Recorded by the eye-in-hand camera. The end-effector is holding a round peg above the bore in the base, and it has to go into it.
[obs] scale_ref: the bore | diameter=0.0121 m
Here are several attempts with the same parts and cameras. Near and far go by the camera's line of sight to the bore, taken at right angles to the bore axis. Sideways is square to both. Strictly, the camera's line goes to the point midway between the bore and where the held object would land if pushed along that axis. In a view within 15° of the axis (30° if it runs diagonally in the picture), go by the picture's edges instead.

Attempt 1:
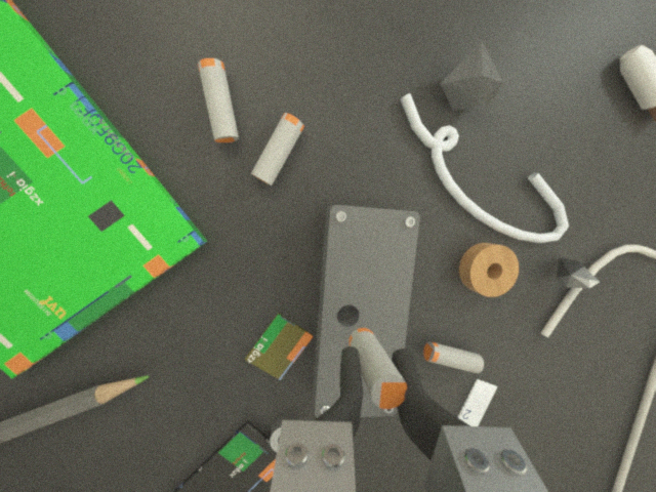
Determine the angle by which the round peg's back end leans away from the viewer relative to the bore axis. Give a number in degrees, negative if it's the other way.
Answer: 0
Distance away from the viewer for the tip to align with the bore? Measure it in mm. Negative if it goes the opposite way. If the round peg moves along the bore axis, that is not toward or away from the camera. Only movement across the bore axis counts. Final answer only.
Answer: +0.2
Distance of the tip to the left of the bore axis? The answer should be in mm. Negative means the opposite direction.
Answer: -0.2
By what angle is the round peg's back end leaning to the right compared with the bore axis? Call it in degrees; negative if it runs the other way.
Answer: 0
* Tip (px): (361, 340)
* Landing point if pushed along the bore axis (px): (348, 315)

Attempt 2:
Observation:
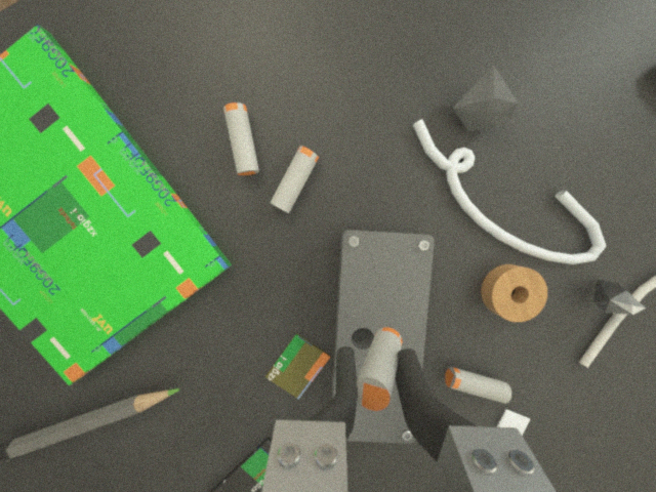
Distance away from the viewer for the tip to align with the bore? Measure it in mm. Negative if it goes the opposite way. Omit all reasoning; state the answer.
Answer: +8.8
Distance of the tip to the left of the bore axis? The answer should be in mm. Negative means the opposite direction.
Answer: -10.7
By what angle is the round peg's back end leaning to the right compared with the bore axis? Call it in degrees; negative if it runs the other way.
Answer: -22
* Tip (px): (388, 340)
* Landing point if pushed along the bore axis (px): (375, 316)

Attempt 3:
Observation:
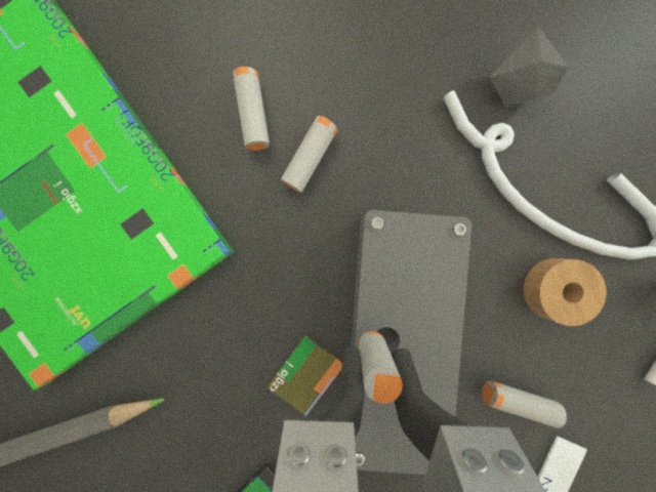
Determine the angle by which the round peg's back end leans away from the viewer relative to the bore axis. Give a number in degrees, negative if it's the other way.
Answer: -1
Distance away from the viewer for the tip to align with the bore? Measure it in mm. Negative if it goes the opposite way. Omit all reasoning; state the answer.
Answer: +3.3
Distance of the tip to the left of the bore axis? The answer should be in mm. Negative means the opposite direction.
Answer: +6.2
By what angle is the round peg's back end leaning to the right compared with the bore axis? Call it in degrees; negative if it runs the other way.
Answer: -3
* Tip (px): (371, 344)
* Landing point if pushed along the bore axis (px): (370, 340)

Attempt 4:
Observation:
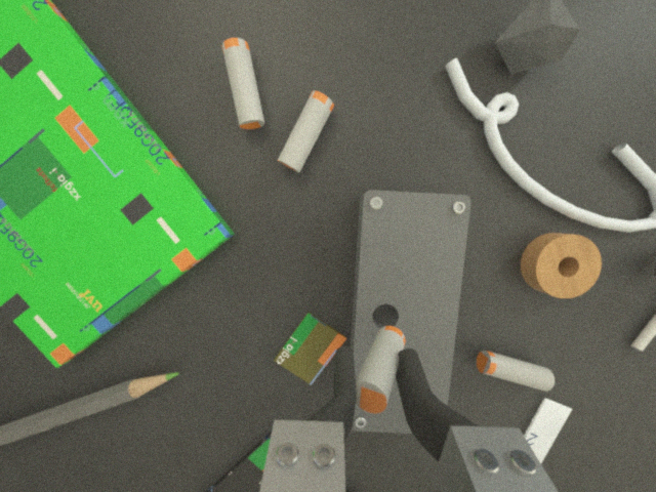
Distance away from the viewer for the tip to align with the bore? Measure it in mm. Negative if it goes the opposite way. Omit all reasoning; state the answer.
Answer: -3.9
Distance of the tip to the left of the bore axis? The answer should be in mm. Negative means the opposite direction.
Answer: +2.0
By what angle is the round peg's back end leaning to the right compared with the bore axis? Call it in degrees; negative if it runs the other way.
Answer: -25
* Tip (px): (391, 338)
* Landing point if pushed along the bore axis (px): (385, 325)

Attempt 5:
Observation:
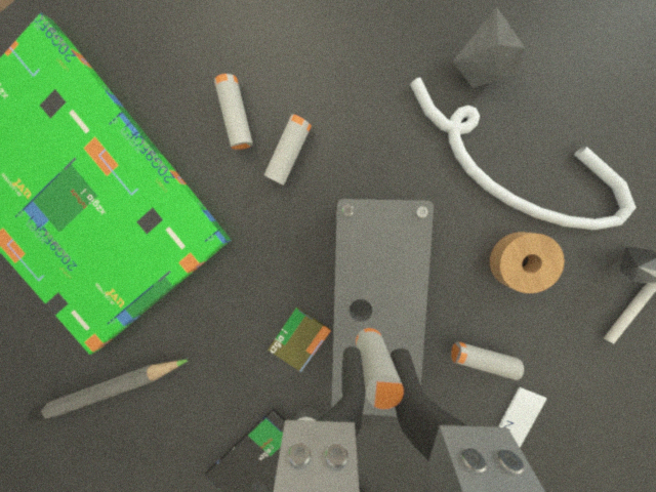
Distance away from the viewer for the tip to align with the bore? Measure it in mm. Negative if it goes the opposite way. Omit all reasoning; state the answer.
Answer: -3.9
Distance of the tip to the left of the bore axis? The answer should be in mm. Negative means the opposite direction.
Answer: -2.1
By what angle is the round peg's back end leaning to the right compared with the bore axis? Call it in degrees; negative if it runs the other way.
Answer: +4
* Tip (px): (369, 340)
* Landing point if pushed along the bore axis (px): (365, 317)
